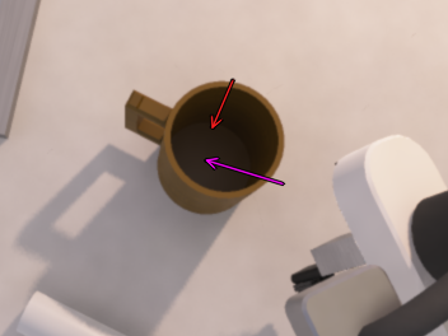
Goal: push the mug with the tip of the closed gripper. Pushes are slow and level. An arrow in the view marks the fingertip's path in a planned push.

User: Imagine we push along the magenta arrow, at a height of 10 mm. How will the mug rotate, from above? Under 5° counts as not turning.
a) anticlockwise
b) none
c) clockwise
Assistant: b
